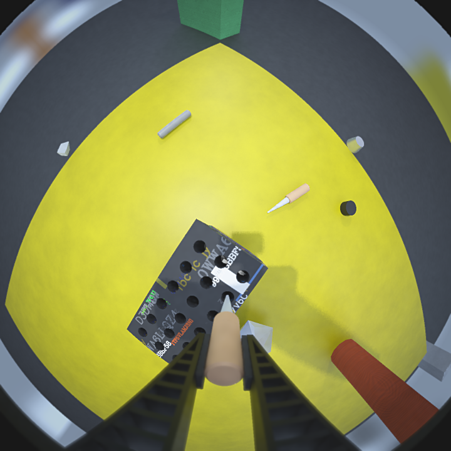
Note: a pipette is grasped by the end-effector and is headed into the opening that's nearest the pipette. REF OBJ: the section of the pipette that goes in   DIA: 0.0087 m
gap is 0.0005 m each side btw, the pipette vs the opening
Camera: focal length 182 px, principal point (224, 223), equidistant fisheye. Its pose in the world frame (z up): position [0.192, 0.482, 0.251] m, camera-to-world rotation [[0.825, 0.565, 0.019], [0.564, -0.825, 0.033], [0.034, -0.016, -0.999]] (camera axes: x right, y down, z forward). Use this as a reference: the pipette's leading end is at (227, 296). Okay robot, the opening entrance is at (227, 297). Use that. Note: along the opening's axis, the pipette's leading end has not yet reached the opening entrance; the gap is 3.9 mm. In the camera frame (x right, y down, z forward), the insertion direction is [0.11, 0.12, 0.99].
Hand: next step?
Swing the pipette's tail end 6 degrees left and 4 degrees toward the camera, pivoting on its leading end. Shift the pipette 2.2 mm away from the camera. Then slide it straight in.
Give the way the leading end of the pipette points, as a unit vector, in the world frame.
[0.05, 0.03, -1.00]
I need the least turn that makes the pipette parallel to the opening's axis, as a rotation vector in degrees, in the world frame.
[-2, -7, 0]
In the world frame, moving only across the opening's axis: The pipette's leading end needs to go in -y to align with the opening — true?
Yes
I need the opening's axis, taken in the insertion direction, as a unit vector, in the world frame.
[0.18, 0.00, -0.98]
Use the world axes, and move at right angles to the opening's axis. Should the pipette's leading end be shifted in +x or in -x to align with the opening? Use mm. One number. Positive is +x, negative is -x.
1.0
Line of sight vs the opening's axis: 17 degrees
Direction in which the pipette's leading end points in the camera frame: [0.03, 0.02, 1.00]
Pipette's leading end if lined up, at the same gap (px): (227, 298)
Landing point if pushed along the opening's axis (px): (227, 294)
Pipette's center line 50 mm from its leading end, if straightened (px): (216, 326)
